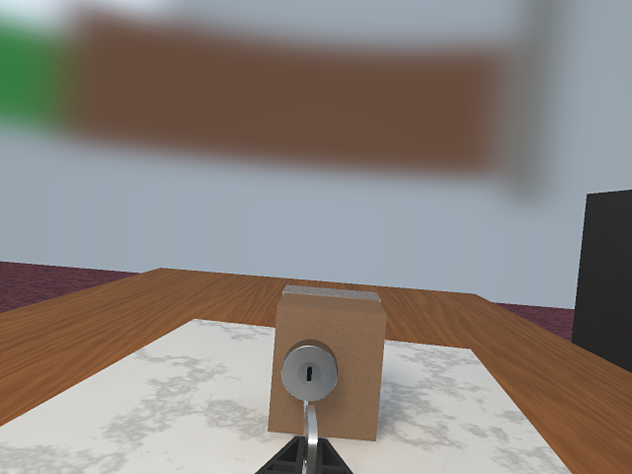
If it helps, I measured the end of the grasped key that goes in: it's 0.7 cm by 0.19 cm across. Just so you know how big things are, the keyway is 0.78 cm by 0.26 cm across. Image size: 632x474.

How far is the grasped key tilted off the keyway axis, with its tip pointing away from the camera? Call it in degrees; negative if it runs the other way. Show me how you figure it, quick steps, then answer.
Tip at (305, 404)
30 mm back along its center line: (308, 440)
If it were straight, that would be at (300, 440)
The difference has a component of 0.1 px closer to the camera
At about 2.65 px/mm, that's 0.1 / 2.65 = 0.0 mm
Its tail end leans asin(0.0 / 30) = 0° that way
Answer: 0
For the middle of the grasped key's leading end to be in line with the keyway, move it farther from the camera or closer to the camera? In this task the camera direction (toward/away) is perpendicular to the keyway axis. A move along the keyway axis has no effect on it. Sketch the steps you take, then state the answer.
Tip at (305, 404), keyway at (309, 373)
Gap along the axis ≈ 41.0 mm
Pushed straight in, it lands at (309, 371)
Its miss has a component of 2.4 px closer to the camera
Scale that way ≈ 1.84 px/mm
Offset = 2.4 / 1.84 = 1.3 mm
Answer: farther
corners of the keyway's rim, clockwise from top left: (307, 366), (312, 366), (311, 381), (306, 380)
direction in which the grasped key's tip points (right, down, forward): [-0.06, -0.05, 1.00]
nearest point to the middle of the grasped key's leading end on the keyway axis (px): (305, 407)
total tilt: 5 deg
